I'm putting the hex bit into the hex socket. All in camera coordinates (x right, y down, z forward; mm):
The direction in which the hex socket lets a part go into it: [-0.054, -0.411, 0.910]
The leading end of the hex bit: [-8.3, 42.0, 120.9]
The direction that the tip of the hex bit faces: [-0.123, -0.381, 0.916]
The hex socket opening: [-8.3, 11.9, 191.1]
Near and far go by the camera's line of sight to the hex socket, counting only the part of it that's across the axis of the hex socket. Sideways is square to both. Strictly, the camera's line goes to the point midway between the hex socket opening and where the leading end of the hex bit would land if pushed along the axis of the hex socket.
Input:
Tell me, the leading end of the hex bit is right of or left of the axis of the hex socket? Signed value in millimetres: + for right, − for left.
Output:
-4.0

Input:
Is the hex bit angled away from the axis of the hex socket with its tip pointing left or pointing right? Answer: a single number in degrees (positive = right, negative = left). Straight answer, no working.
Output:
-4

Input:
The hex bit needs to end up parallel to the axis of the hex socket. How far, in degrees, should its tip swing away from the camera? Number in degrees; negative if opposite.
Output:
-2

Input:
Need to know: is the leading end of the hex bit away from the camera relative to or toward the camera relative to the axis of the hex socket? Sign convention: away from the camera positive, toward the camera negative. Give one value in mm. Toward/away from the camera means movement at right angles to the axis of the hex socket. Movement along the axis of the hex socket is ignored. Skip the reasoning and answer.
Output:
-1.4
